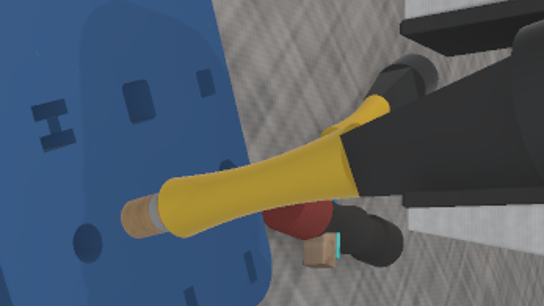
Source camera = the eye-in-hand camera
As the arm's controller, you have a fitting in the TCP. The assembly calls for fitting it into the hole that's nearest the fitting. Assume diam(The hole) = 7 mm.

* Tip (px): (135, 219)
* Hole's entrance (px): (88, 243)
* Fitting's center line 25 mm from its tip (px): (248, 189)
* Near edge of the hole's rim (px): (73, 245)
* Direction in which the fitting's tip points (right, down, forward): [-0.72, 0.16, 0.67]
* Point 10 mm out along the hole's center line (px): (130, 239)
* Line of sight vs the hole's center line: 44°
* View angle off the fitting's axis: 42°
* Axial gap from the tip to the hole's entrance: 12.2 mm
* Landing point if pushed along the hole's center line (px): (83, 225)
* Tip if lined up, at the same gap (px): (140, 238)
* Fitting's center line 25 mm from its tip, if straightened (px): (262, 205)
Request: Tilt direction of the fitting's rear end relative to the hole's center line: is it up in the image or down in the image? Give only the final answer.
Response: Up
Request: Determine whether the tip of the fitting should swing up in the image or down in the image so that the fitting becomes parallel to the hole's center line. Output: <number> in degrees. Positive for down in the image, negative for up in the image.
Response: -6
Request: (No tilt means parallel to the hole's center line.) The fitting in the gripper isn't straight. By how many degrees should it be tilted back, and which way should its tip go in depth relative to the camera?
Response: 7°, tip toward the camera
